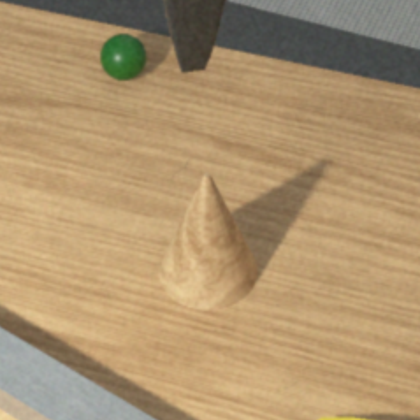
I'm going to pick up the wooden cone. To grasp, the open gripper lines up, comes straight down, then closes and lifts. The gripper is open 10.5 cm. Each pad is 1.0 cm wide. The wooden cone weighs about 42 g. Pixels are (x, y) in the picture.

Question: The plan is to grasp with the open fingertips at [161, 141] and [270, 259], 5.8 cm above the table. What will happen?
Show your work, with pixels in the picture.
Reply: Way in: clear.
The fingers overlap it by 2.1 cm from their tips.
Width at the pads: 1.6 cm
Once gripped, the pads press on it about 20° from head-on.
Weight: about 42 g
Center of mass: [207, 247], 0.4 cm horizontally from the middle of where it's gripped
The pads can hold that.
Answer: It's held firmly, and lifts cleanly.
